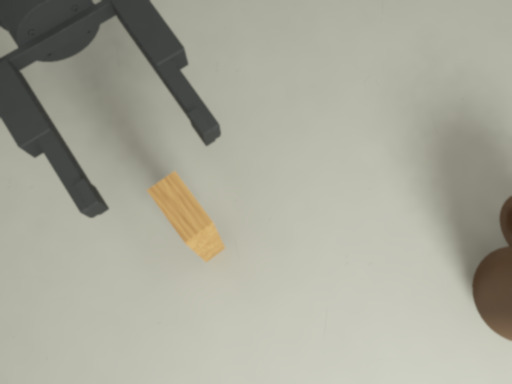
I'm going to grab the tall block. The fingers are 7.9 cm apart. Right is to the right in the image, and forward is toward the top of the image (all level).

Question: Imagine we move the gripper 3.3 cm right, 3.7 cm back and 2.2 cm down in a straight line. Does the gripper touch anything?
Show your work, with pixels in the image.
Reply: Path of the gripper's tip: (155, 172) to (206, 231)
Height above the table: 8.4 cm to 6.2 cm
Nothing is in the way.
Answer: No
